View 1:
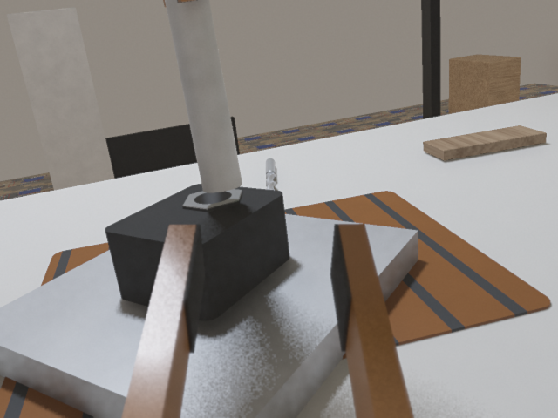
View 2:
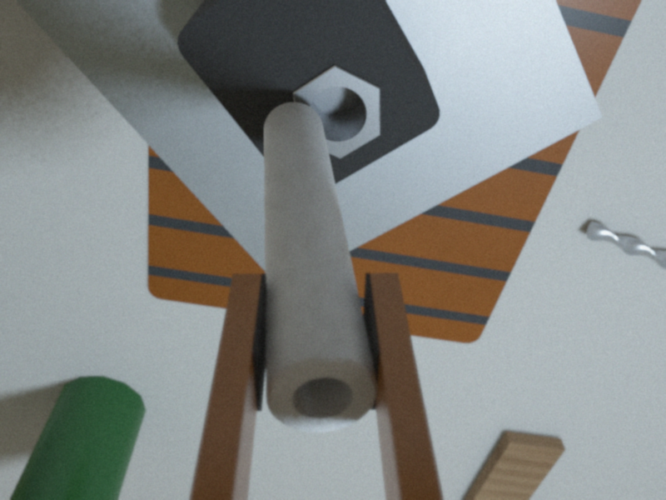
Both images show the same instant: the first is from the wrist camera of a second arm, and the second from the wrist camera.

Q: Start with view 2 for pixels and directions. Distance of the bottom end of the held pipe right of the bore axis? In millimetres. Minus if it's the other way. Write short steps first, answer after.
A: Tip at (293, 130), bore at (337, 114)
Gap along the axis ≈ 9.4 mm
Pushed straight in, it lands at (295, 120)
Its miss has a component of 42.4 px left
Scale that way ≈ 2.74 px/mm
Offset = 42.4 / 2.74 = 15.5 mm
Final answer: -15.5
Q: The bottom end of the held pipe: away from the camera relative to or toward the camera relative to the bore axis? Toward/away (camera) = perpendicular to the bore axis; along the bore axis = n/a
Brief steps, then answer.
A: View 2: tip at (293, 130), bore at (337, 114)
View 1: tip at (222, 187), bore at (212, 197)
Let g be the gap along the axis, d the offset away from view 2's camera, and s the offset to the right in view 2
s ≈ -15.4 mm
In view 2 it looks 5.2 mm out along the axis: 0.38 g + 0.92 d + 0.09 s = 5.2
In view 1 it looks 4.4 mm out along the axis: 0.95 g + 0.06 d + 0.31 s = 4.4
Solving: g = 9.5 mm, d = 3.3 mm
Final answer: Away
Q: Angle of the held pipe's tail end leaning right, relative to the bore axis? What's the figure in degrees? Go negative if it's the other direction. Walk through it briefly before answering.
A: Tip at (293, 130)
50 mm back along its center line: (301, 203)
If it were straight, that would be at (283, 204)
The difference has a component of 17.6 px right
At about 3.53 px/mm, that's 17.6 / 3.53 = 5.0 mm
Its tail end leans asin(5.0 / 50) = 6° that way, so its tip points left
Final answer: +6
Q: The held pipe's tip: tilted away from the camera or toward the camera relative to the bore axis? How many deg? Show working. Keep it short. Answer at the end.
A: Tip at (293, 130)
50 mm back along its center line: (301, 203)
If it were straight, that would be at (283, 204)
The difference has a component of 2.1 px toward the camera
At about 3.03 px/mm, that's 2.1 / 3.03 = 0.7 mm
Its tail end leans asin(0.7 / 50) = 1° that way, so its tip points away from the camera
Final answer: Away, 1°
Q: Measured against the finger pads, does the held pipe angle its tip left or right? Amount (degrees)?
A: Left, 4°
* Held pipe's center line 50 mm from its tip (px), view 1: (204, 91)
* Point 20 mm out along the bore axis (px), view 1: (207, 162)
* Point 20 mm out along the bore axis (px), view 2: (338, 138)
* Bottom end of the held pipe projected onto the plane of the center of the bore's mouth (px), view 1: (225, 204)
